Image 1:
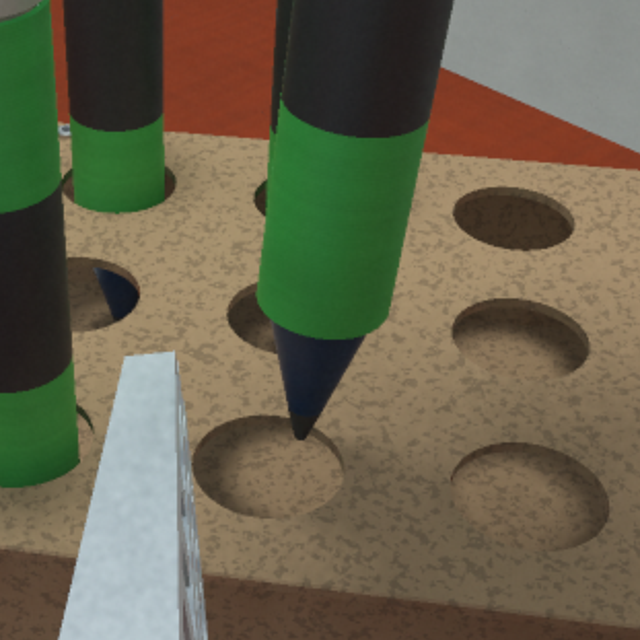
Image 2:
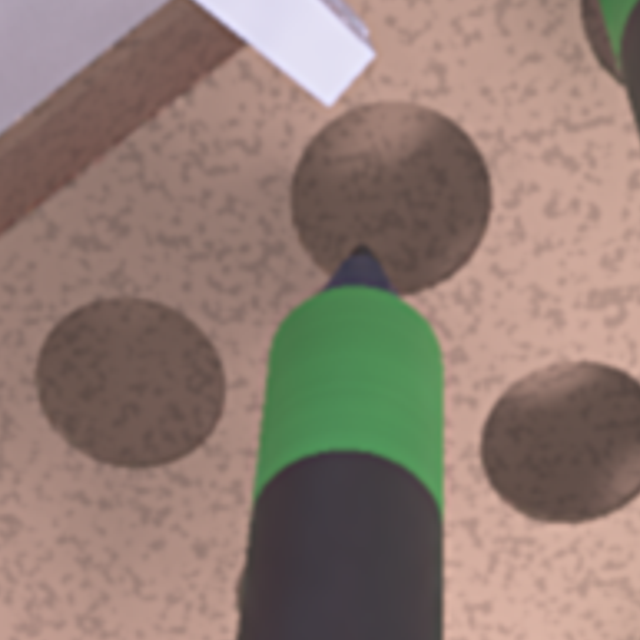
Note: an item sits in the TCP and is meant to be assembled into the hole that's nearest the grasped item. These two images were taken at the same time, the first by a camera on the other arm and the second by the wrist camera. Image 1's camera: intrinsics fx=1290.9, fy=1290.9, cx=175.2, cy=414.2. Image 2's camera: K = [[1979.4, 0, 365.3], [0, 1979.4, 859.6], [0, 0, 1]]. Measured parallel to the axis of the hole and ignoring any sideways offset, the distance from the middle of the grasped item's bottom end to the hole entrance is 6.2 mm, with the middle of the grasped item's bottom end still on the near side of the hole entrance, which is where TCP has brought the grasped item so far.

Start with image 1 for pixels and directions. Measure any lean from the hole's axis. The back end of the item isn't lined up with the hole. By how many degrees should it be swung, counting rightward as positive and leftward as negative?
-3°
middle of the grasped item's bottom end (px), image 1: (300,436)
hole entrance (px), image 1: (267,464)
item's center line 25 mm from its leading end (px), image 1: (322,304)
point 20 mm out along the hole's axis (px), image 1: (274,365)
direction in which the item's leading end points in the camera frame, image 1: [-0.06, 0.76, 0.64]
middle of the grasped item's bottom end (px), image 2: (362,250)
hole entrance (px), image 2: (391,202)
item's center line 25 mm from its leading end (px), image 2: (355,362)
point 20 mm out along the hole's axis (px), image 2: (395,278)
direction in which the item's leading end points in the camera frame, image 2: [0.03, -0.70, 0.71]
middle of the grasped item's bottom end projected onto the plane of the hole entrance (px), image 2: (361,227)
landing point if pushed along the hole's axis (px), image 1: (297,465)
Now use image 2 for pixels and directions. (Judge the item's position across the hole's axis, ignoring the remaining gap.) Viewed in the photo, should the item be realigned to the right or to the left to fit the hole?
Right
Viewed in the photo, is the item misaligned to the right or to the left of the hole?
Left
